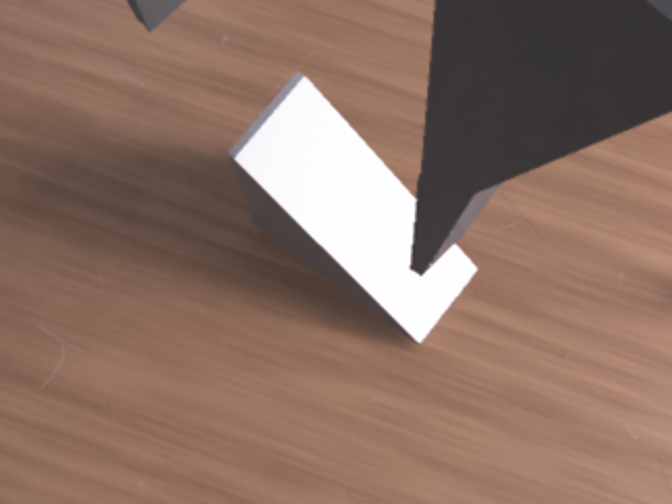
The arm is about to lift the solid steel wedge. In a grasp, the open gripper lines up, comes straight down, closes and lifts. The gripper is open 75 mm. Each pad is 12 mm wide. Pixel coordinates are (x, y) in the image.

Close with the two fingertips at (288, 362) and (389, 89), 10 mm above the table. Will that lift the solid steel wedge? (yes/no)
yes
